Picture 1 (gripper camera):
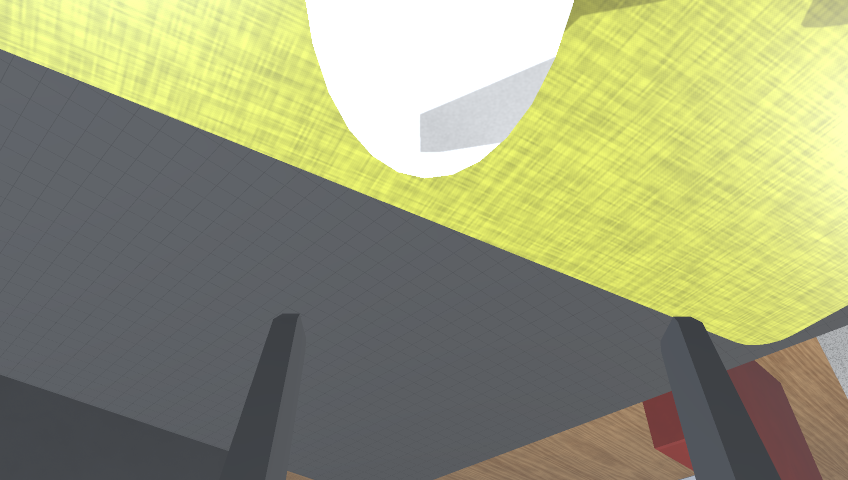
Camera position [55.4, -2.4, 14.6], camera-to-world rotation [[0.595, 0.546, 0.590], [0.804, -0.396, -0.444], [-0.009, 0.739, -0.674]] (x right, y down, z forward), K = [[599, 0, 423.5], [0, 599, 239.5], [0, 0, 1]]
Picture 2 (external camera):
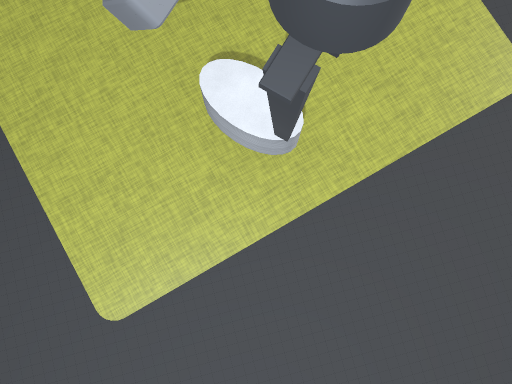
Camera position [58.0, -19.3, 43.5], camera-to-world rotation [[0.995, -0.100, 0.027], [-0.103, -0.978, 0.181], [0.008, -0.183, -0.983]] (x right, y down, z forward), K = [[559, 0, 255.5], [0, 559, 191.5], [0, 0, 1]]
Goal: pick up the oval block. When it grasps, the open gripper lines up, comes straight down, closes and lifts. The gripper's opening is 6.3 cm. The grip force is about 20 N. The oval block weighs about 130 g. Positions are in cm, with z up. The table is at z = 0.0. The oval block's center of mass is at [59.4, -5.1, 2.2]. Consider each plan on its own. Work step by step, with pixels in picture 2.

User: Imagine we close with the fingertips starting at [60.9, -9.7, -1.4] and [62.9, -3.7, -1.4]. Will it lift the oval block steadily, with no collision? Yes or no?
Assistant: Open fingertips: [274, 174] and [290, 102]
Their height above the table: -1.4 cm
Way in: a finger hits the table at [270, 169].
Answer: No

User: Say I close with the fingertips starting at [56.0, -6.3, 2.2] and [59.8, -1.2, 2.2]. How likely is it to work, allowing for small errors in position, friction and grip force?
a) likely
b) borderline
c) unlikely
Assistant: Open fingertips: [208, 127] and [250, 60]
Their height above the table: 2.2 cm
Way in: clear.
The fingers overlap it by 2.1 cm from their tips.
Width at the pads: 4.4 cm
Once gripped, the pads press on it about 15° from head-on.
Weight: about 130 g
Center of mass: [251, 108], 2.0 cm horizontally from the middle of where it's gripped
The pads can hold that.
Answer: a

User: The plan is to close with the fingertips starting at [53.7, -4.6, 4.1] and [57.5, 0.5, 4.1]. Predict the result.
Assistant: Open fingertips: [173, 100] and [218, 32]
Their height above the table: 4.1 cm
Way in: clear.
Between the pads: nothing. They close 0.1 cm to the side of it.
Answer: The fingers miss it, and close on air.

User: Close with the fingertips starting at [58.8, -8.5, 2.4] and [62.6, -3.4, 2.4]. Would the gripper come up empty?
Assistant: Open fingertips: [247, 151] and [288, 83]
Their height above the table: 2.4 cm
Way in: clear.
The fingers overlap it by 1.9 cm from their tips.
Width at the pads: 4.5 cm
Once gripped, the pads press on it about 5° from head-on.
Weight: about 130 g
Center of mass: [251, 108], 1.5 cm horizontally from the middle of where it's gripped
The pads can hold that.
Answer: No.
